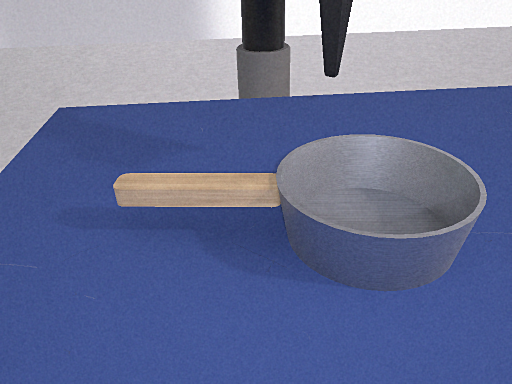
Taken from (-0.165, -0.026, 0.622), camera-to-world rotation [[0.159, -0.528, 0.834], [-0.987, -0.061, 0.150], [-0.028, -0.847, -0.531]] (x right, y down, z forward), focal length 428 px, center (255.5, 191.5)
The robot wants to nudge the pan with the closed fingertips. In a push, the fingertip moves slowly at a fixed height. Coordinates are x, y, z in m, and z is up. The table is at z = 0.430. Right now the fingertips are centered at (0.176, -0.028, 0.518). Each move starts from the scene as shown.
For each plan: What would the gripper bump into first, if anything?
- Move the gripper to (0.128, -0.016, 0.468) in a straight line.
The pan
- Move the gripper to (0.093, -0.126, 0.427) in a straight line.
The pan
